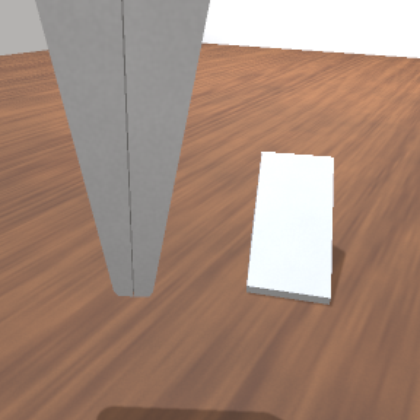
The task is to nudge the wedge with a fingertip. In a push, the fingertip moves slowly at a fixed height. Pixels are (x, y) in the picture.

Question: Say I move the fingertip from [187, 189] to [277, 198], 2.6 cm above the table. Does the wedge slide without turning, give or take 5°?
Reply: Yes
